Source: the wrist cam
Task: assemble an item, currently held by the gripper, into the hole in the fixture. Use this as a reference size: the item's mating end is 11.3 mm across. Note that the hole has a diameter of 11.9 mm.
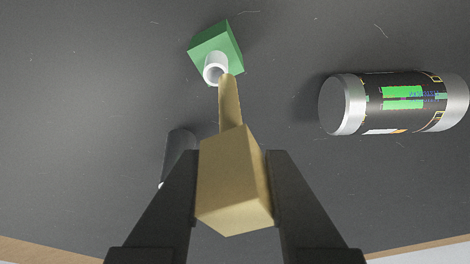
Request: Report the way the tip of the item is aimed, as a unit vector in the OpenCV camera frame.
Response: [-0.07, -0.69, 0.72]
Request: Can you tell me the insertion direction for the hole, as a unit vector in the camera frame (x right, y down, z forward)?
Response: [-0.03, -0.68, 0.73]
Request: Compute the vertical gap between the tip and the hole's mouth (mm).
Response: 2.0 mm
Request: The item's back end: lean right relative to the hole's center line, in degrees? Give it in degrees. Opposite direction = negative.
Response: 2
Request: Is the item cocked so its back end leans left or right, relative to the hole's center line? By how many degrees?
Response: Right, 2°
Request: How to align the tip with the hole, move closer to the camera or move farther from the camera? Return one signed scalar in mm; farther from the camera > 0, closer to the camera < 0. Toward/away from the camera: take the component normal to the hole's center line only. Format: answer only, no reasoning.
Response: -2.1
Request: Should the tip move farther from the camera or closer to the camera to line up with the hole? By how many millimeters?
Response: Closer, 2.1 mm
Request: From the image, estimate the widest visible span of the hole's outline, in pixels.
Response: 19 px
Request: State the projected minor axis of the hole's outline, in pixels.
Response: 17 px
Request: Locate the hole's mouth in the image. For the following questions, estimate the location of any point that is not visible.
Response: x=215, y=75
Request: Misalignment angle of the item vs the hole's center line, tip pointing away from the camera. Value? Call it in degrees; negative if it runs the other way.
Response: -1
